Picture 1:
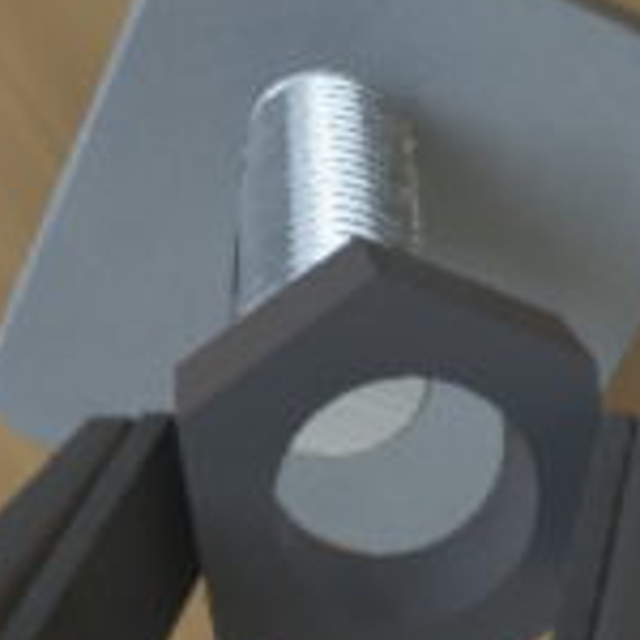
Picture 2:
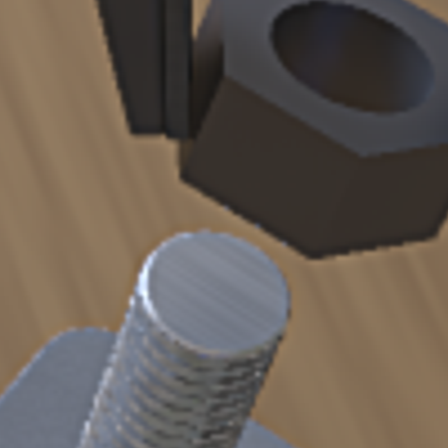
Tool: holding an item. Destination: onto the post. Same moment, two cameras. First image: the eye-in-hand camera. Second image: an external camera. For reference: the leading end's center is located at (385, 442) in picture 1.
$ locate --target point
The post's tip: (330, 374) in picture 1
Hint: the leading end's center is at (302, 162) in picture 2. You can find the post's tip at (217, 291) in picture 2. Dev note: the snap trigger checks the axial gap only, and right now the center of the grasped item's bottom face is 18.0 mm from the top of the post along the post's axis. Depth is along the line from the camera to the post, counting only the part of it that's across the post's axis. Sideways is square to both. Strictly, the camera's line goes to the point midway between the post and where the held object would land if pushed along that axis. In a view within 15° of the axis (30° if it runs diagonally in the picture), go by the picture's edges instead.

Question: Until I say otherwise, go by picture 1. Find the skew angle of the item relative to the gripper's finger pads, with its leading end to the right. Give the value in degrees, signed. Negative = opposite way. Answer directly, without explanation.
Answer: -19
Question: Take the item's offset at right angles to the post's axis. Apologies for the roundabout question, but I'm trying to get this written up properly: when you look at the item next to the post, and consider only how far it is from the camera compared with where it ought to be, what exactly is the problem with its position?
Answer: It's too close to the camera
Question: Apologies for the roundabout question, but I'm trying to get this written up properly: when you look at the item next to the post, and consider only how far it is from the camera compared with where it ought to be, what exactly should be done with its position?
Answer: Move it farther from the camera
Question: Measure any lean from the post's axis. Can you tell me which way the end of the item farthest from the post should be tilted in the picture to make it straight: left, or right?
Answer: Left
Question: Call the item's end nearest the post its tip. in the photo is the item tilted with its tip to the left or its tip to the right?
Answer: left
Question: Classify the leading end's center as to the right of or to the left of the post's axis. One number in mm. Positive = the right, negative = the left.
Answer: 4
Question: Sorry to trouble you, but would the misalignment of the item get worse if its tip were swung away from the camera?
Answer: Yes
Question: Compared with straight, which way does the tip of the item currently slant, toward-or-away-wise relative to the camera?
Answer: Away from the camera
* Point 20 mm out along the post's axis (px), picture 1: (330, 510)
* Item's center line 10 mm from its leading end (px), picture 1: (402, 486)
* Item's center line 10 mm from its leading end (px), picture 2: (338, 84)
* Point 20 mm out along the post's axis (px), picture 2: (263, 173)
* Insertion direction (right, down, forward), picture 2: [-0.08, 0.57, 0.82]
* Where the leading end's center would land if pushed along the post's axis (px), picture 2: (259, 267)
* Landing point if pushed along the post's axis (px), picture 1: (380, 326)
